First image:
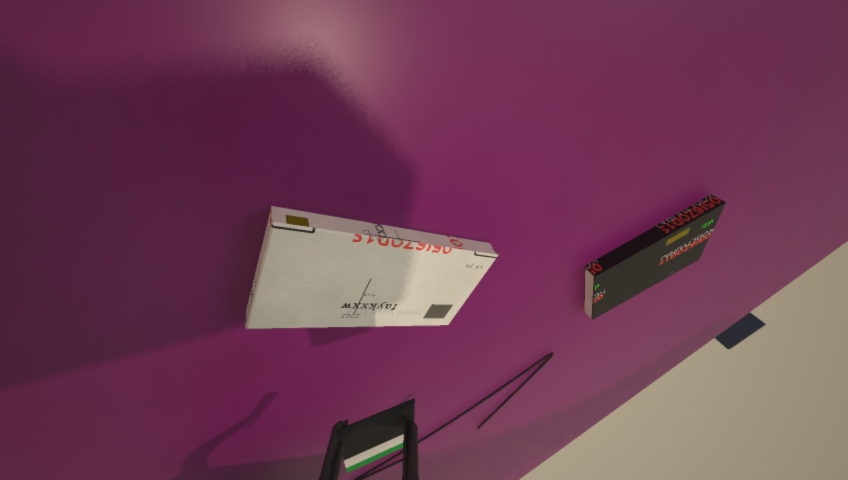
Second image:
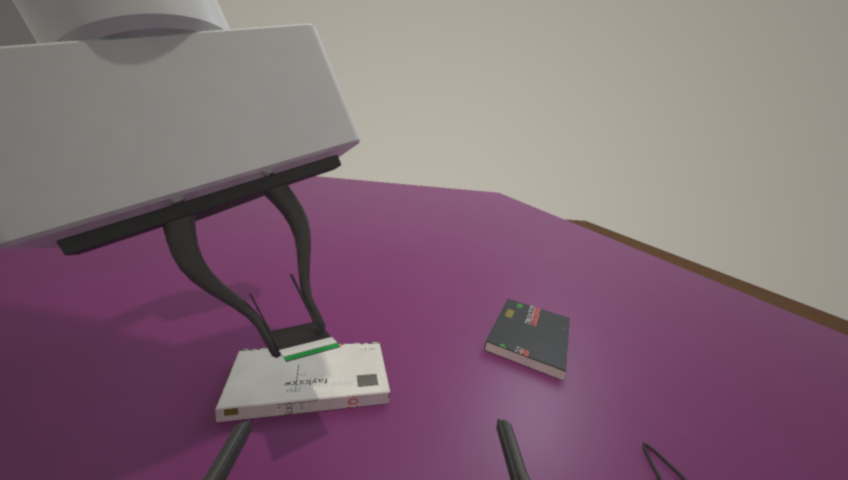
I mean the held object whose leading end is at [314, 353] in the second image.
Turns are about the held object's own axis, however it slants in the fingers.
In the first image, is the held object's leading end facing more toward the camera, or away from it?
Away
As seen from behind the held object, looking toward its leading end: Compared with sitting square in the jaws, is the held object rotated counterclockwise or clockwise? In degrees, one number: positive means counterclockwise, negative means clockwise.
+22
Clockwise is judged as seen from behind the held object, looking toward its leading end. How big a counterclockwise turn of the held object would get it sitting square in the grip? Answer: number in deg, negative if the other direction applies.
-22
